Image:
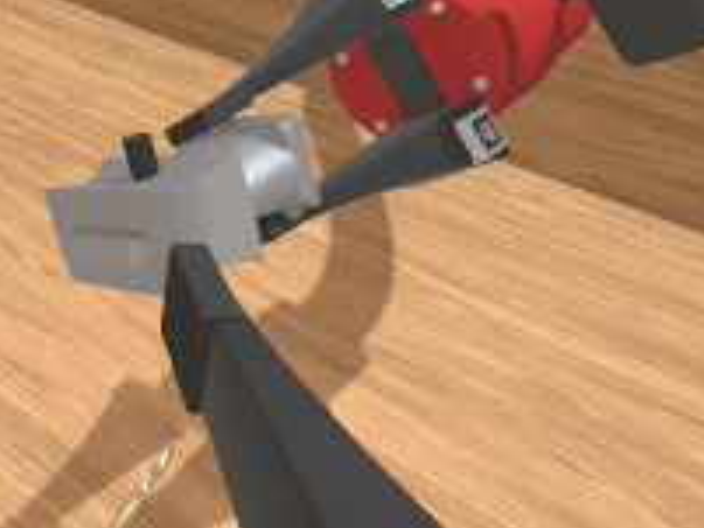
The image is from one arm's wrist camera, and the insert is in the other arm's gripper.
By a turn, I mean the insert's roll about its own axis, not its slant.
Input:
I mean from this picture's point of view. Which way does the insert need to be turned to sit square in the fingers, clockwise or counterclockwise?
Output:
Counterclockwise
